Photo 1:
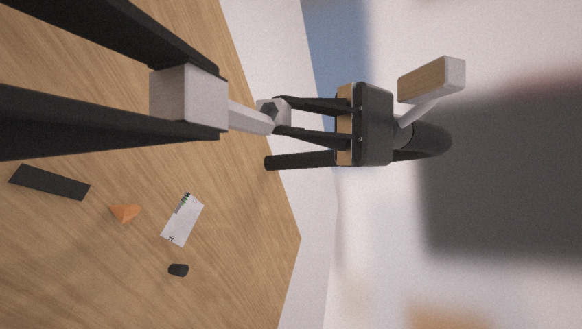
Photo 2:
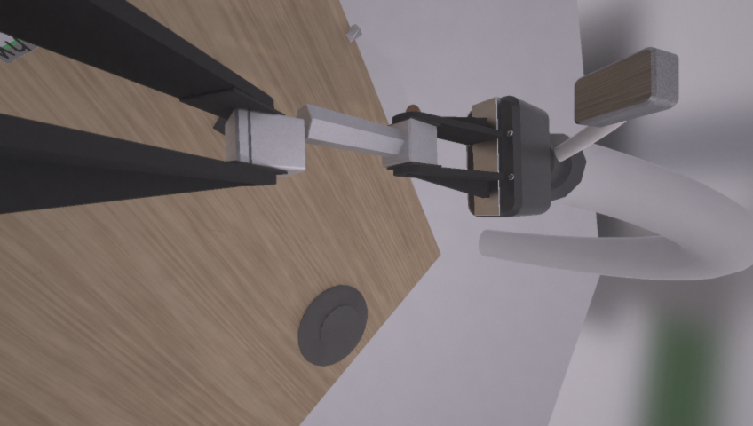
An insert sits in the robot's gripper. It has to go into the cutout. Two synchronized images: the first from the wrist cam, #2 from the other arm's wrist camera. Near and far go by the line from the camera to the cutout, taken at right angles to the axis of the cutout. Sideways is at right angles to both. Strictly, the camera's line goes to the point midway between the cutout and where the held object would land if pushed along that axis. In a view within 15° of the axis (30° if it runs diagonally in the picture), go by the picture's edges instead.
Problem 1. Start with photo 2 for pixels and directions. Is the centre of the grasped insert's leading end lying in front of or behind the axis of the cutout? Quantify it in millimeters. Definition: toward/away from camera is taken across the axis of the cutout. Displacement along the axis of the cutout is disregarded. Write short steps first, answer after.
Photo 2: tip at x=302, y=123, cutout at x=294, y=150
Photo 1: tip at x=266, y=126, cutout at x=268, y=111
Let g be the gap along the axis, d the offset away from photo 2's camera, and s the offset downward in photo 2
s ≈ -12.2 mm
In photo 2 it looks 2.8 mm out along the axis: 0.94 g - 0.34 d - 0.02 s = 2.8
In photo 1 it looks -3.2 mm out along the axis: 0.46 g + 0.63 d + 0.63 s = -3.2
Solving: g = 4.2 mm, d = 4.1 mm
=> behind, 4.1 mm
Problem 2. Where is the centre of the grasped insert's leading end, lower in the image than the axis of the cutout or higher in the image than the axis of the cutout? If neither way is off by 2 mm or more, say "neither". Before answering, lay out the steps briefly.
Tip at x=302, y=123, cutout at x=294, y=150
Gap along the axis ≈ 4.2 mm
Pushed straight in, it lands at x=292, y=121
Its miss has a component of 28.3 px toward the top of the picture
Scale that way ≈ 2.31 px/mm
Offset = 28.3 / 2.31 = 12.3 mm
=> higher
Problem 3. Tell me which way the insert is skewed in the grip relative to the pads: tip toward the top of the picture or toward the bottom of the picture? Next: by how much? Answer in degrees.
up, 1°
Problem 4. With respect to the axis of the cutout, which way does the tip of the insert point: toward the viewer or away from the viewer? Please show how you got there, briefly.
Tip at x=302, y=123
50 mm back along its center line: x=382, y=140
If it were straight, that would be at x=386, y=138
The difference has a component of 4.1 px away from the viewer
At about 1.07 px/mm, that's 4.1 / 1.07 = 3.8 mm
Its rear end leans asin(3.8 / 50) = 4° that way, so its tip points toward the viewer
=> toward
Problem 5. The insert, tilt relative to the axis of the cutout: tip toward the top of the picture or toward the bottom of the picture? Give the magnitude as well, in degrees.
up, 2°
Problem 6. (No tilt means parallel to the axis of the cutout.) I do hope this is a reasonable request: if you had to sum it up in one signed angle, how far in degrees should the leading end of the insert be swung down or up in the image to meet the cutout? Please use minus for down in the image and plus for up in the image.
-2°
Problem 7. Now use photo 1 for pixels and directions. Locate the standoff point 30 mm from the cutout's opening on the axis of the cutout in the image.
x=250, y=102
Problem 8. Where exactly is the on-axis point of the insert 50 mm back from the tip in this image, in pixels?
x=224, y=113
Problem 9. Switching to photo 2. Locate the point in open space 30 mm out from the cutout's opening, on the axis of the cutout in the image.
x=351, y=156
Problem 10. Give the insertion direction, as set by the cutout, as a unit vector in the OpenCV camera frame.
[-0.80, 0.03, -0.60]
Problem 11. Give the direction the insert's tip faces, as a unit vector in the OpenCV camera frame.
[-0.74, 0.02, -0.67]
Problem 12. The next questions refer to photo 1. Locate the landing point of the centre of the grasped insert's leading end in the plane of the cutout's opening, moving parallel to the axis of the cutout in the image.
x=268, y=127
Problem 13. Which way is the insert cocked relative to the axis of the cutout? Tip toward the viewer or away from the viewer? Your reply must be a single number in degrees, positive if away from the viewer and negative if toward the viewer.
-5
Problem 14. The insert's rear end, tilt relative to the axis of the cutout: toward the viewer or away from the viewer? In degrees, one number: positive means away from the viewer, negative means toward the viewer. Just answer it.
5
